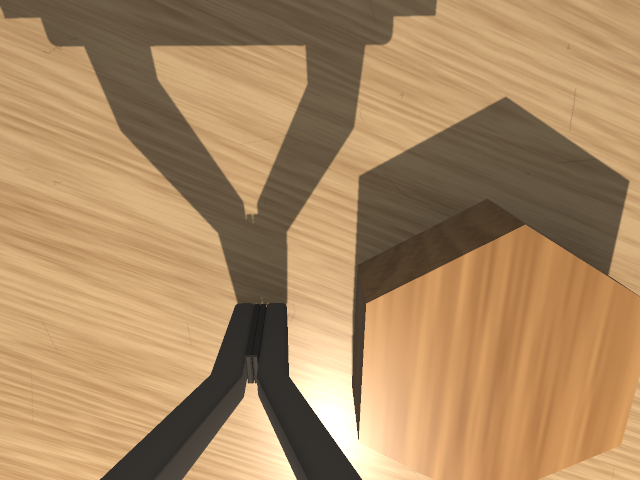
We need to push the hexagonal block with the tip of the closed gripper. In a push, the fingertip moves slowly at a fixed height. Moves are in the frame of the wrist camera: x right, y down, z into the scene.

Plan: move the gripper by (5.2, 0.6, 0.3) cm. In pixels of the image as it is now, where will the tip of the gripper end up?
(427, 335)

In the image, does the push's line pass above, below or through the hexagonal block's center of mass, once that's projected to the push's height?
Through it

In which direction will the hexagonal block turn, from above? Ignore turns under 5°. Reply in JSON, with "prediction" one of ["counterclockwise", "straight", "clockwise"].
{"prediction": "straight"}
